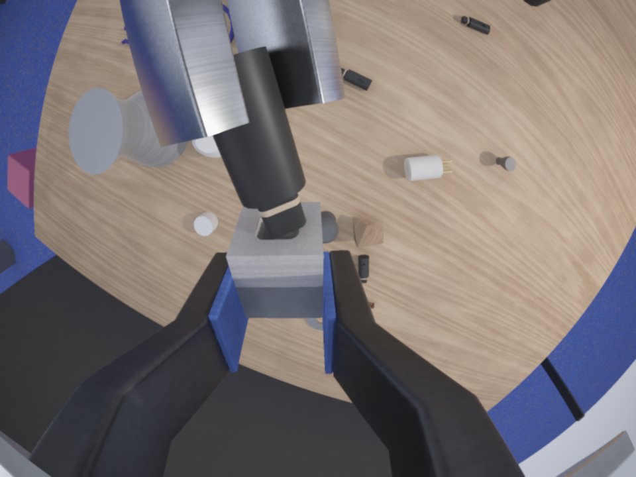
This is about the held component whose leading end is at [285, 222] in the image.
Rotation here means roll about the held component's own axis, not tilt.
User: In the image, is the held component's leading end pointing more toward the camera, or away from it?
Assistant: Away
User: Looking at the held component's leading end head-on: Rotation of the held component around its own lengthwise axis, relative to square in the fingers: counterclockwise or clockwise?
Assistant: Counterclockwise
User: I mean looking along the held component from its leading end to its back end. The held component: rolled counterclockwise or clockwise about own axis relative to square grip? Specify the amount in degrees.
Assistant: Counterclockwise, 29°
